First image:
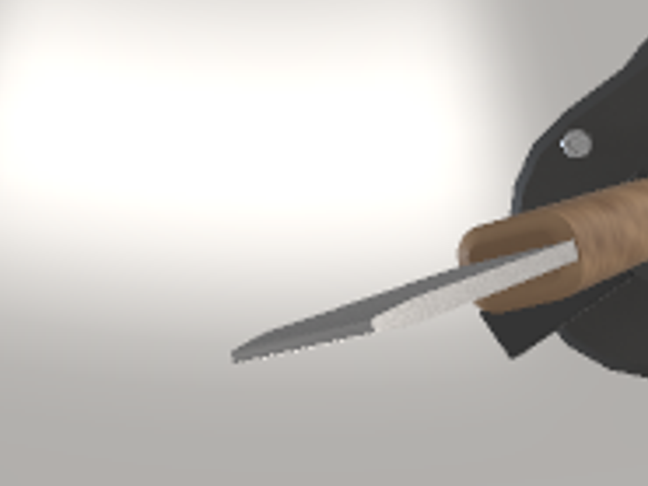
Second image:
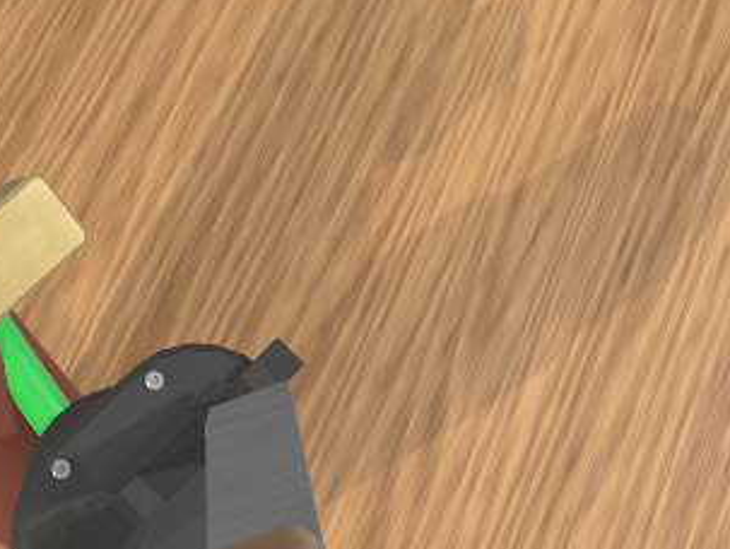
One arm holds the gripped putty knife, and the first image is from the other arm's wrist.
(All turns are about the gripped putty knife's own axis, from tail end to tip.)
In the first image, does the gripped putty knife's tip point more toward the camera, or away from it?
toward
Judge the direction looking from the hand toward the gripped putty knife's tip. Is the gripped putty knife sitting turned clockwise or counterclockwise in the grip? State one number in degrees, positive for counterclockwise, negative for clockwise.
21
